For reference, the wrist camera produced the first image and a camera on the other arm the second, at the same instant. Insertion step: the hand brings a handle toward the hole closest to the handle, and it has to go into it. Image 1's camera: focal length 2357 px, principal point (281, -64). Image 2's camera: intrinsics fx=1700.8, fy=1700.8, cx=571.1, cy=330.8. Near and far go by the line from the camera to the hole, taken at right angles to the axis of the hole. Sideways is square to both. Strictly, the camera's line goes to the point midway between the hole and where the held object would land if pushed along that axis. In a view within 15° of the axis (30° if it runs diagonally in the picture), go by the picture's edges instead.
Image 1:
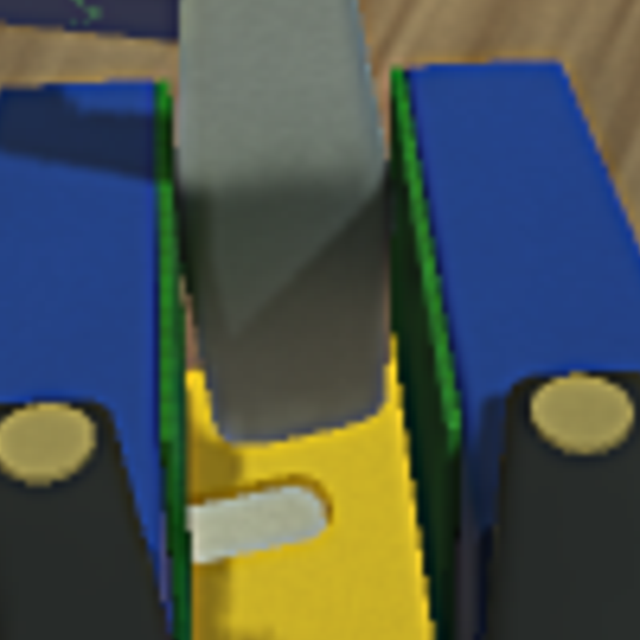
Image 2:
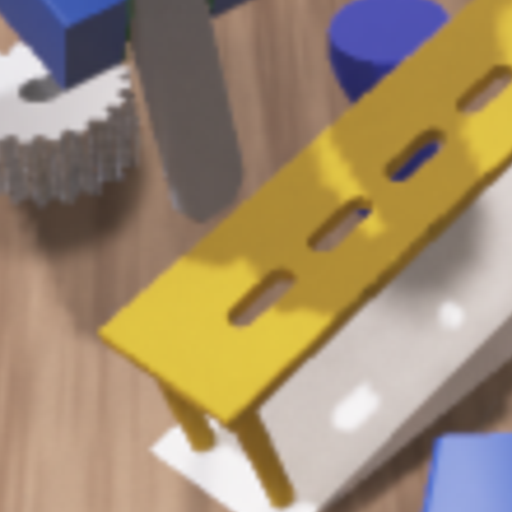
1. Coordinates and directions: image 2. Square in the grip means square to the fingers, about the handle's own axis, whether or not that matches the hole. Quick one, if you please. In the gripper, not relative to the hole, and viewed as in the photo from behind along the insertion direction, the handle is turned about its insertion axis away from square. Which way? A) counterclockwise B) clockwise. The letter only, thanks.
A
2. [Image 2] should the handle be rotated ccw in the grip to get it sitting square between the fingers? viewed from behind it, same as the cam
no
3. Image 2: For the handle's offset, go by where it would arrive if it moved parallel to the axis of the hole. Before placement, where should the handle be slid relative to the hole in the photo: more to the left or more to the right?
It should be slid more to the right.
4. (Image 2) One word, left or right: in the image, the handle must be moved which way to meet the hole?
right
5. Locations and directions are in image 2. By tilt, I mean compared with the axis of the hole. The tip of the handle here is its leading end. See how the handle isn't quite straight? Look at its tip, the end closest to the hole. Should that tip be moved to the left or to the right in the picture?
Right
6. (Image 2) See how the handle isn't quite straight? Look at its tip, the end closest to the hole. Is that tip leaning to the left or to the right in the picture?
Left
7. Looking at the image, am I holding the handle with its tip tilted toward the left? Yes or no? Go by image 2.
Yes
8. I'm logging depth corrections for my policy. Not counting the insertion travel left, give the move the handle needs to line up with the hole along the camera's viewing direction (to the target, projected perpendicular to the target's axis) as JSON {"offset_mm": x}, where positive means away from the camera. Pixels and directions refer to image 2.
{"offset_mm": 1}
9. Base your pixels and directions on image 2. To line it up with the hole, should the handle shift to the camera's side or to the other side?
the other side
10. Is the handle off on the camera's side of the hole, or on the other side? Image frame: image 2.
the camera's side
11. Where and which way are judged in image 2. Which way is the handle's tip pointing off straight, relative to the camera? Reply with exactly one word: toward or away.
toward
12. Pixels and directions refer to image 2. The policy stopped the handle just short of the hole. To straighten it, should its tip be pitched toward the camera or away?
Its tip should be pitched away from the camera.
